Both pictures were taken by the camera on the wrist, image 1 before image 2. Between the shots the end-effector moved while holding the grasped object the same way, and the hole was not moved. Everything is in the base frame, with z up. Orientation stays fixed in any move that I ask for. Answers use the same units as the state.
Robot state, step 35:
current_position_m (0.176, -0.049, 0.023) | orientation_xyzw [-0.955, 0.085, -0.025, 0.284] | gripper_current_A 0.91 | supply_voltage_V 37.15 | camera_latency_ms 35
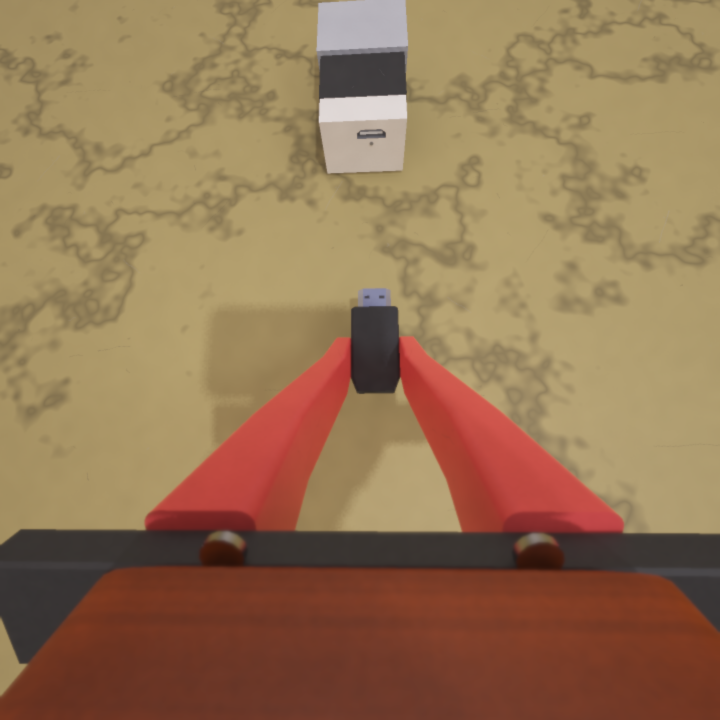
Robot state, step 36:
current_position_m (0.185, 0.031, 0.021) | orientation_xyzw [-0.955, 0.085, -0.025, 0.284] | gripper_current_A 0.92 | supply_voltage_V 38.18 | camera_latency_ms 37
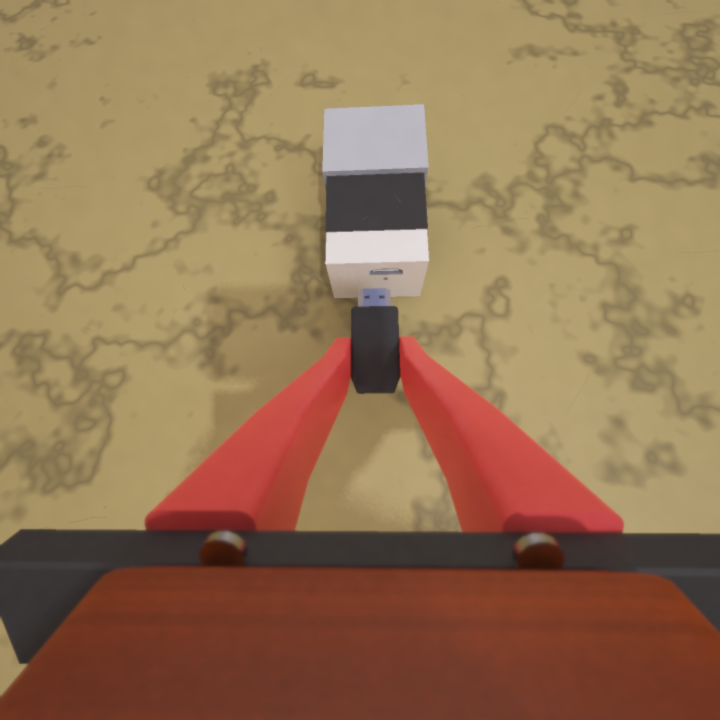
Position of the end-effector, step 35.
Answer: (0.176, -0.049, 0.023)
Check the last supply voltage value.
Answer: 38.18 V
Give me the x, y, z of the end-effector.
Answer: (0.185, 0.031, 0.021)
